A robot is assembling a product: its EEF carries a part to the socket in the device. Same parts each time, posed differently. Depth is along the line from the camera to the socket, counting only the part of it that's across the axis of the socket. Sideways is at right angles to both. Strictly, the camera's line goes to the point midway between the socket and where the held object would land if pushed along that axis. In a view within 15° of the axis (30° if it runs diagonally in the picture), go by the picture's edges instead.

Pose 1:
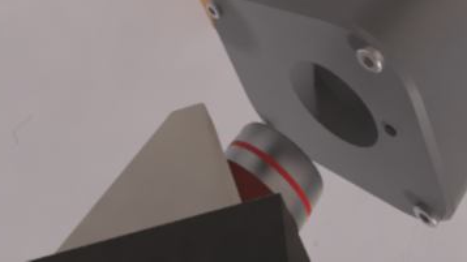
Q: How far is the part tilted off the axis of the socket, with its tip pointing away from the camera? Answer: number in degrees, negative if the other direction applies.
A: 2

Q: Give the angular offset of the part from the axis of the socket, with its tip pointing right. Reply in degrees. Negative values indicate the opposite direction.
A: -5

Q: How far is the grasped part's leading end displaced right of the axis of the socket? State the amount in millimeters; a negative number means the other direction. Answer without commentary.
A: -0.3
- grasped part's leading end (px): (283, 156)
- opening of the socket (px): (330, 103)
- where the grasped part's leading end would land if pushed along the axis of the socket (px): (322, 110)

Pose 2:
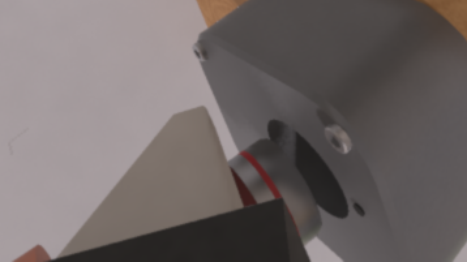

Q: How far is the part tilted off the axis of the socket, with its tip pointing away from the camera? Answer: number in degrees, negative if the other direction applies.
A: -1

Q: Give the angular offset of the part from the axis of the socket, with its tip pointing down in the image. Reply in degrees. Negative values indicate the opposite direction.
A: 6

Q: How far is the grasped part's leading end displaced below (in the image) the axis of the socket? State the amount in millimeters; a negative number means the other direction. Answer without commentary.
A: 0.0
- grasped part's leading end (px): (290, 182)
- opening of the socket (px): (305, 167)
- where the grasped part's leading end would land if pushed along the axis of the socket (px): (305, 167)

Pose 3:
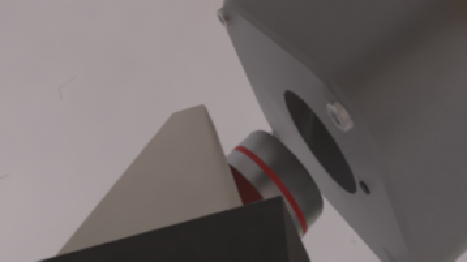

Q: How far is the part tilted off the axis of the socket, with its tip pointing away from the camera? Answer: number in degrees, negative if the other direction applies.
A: 8

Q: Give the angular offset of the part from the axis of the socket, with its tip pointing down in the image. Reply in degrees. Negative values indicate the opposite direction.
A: -8

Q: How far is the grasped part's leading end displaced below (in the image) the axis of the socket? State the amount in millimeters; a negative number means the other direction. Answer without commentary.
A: 0.7
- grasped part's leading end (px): (287, 169)
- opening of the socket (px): (317, 140)
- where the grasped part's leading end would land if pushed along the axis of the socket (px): (317, 146)

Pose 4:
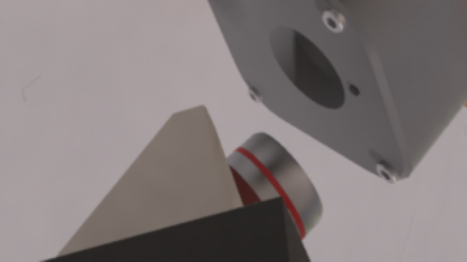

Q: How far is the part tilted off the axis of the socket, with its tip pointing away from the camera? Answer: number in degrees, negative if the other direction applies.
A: -1

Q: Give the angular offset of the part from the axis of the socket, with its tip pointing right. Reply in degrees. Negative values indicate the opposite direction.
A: 2

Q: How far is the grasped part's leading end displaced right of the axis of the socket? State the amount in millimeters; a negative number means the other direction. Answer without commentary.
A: 10.5
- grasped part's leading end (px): (288, 172)
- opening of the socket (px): (304, 67)
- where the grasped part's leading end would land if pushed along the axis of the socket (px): (344, 112)

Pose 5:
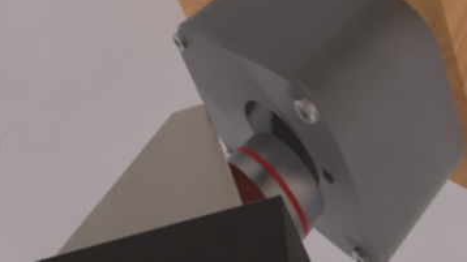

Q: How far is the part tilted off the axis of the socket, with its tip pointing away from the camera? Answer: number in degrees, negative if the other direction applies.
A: 2

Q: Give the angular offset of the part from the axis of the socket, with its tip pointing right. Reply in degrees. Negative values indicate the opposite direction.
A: 1

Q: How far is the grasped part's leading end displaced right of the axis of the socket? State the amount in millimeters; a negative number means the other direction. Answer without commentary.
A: 4.3
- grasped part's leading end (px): (288, 172)
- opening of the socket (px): (279, 144)
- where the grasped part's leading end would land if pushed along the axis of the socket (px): (301, 158)

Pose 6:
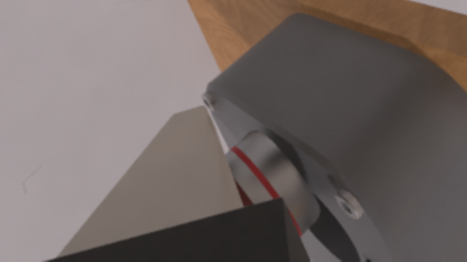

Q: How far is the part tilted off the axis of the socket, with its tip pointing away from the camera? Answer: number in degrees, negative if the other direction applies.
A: -5

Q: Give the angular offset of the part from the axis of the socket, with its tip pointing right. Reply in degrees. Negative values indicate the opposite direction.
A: 2

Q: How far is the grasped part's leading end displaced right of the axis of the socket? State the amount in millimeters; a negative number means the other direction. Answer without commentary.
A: -8.6
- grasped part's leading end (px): (285, 170)
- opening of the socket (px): (316, 218)
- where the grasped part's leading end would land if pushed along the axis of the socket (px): (292, 163)

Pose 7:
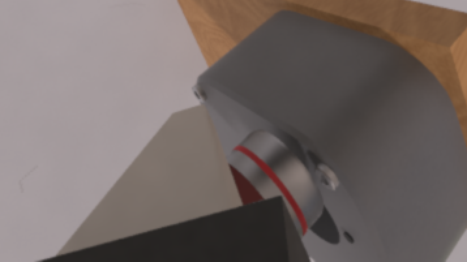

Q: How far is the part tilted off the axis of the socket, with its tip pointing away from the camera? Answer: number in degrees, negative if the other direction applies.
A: 0

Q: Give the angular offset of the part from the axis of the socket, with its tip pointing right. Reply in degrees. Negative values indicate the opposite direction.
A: 0

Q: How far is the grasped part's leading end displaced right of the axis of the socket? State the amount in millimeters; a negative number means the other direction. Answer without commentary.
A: -4.8
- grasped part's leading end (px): (287, 169)
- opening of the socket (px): (299, 199)
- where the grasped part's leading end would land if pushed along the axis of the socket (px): (296, 158)

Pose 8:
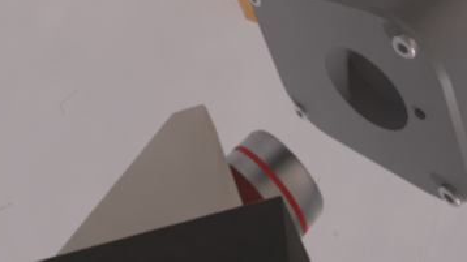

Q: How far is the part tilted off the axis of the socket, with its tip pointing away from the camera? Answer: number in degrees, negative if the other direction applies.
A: 0

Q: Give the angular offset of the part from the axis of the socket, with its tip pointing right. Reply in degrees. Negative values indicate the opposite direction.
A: 0

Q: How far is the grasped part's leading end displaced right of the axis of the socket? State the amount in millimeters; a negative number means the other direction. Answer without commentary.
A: 0.0
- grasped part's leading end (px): (287, 169)
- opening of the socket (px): (363, 88)
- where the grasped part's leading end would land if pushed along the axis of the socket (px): (363, 88)
